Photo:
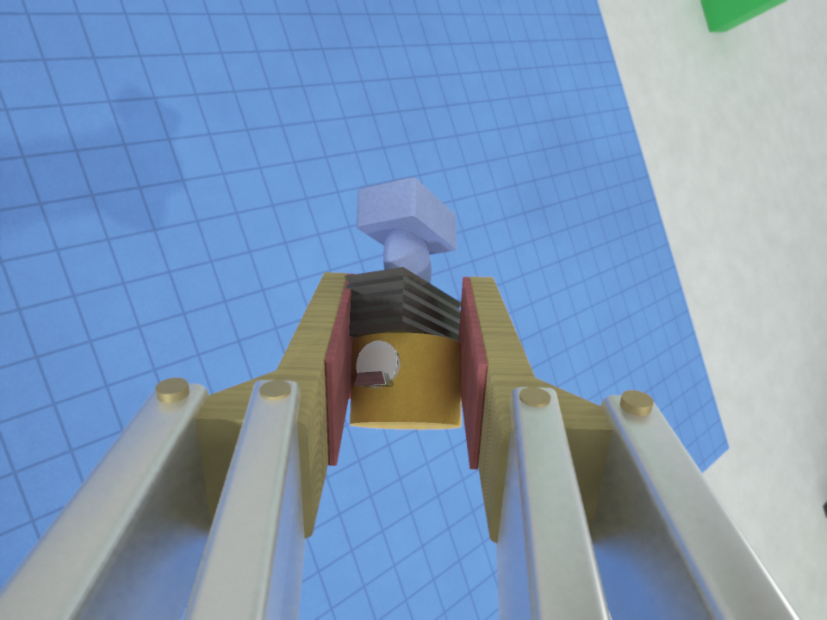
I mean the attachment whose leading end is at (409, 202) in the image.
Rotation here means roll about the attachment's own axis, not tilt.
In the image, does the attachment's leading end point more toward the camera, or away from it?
away
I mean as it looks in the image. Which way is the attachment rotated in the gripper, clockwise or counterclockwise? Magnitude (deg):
counterclockwise, 28.0 degrees
